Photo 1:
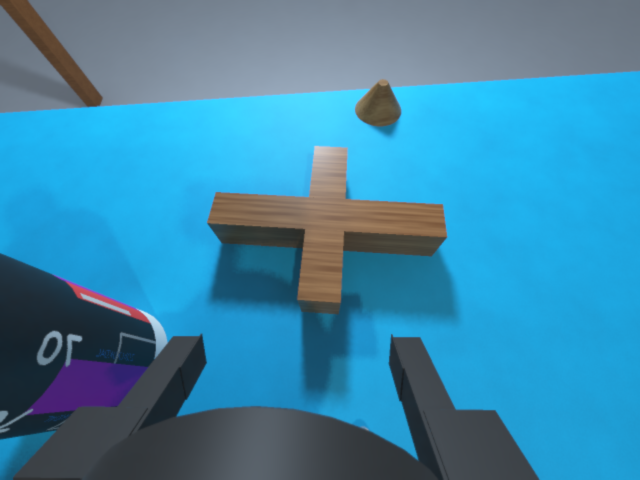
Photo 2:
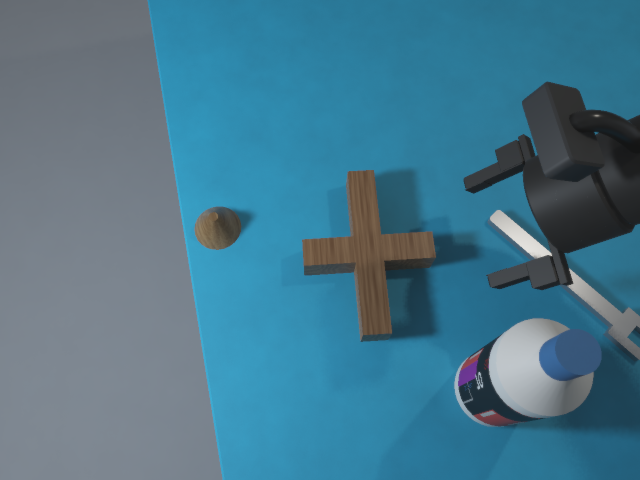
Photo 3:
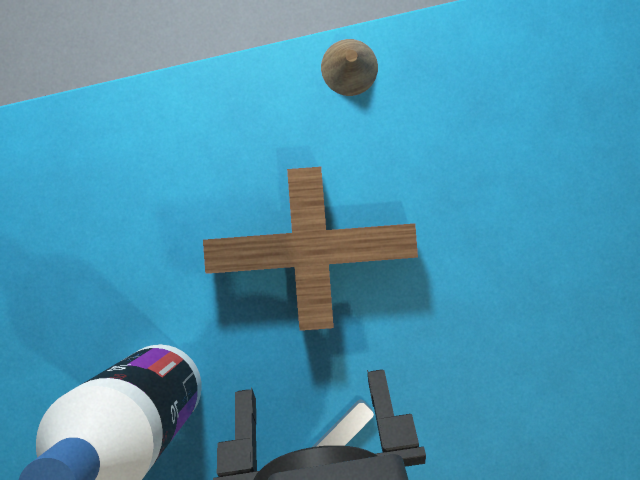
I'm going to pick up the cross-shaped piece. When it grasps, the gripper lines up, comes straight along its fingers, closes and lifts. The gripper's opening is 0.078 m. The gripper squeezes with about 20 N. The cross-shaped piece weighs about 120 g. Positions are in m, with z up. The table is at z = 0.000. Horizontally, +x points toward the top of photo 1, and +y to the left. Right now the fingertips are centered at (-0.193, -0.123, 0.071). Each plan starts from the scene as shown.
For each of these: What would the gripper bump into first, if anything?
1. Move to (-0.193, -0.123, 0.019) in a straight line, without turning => Nothing
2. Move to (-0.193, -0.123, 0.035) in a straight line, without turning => Nothing
